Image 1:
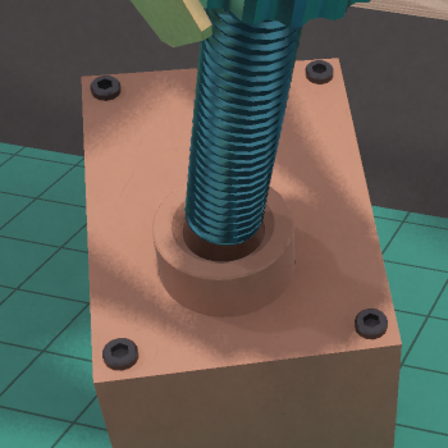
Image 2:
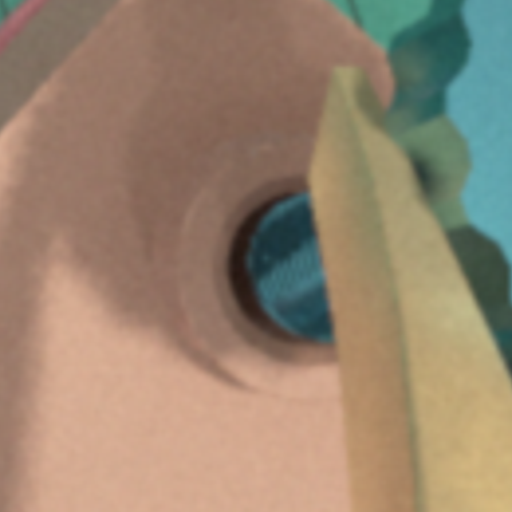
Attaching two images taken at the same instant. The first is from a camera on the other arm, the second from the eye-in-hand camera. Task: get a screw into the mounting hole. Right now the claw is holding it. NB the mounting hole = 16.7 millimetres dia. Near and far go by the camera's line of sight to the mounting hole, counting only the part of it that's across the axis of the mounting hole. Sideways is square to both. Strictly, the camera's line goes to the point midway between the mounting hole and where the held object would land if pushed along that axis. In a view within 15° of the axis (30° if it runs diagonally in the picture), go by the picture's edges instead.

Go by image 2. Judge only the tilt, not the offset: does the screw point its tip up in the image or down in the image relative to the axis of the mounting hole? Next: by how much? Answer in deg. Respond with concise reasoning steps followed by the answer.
Tip at (320, 268)
50 mm back along its center line: (495, 217)
If it were straight, that would be at (497, 349)
The difference has a component of 119.9 px up in the image
At about 12.15 px/mm, that's 119.9 / 12.15 = 9.9 mm
Its tail end leans asin(9.9 / 50) = 11° that way, so its tip points down in the image
Answer: down, 11 deg

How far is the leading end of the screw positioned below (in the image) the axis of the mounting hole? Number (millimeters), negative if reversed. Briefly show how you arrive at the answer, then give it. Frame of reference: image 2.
Tip at (320, 268), mounting hole at (307, 270)
Gap along the axis ≈ 3.9 mm
Pushed straight in, it lands at (310, 263)
Its miss has a component of 7.6 px up in the image
Scale that way ≈ 9.15 px/mm
Offset = 7.6 / 9.15 = 0.8 mm
Answer: -0.8
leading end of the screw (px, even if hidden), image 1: (224, 214)
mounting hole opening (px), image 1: (223, 224)
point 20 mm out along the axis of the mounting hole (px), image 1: (215, 155)
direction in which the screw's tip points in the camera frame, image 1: [-0.27, 0.47, 0.84]
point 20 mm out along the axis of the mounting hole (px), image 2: (364, 298)
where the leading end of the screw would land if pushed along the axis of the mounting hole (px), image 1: (225, 226)

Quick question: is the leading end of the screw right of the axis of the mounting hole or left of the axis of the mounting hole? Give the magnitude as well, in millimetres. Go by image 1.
right, 0.4 mm

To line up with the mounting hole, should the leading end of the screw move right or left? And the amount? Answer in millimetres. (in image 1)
left, 0.4 mm
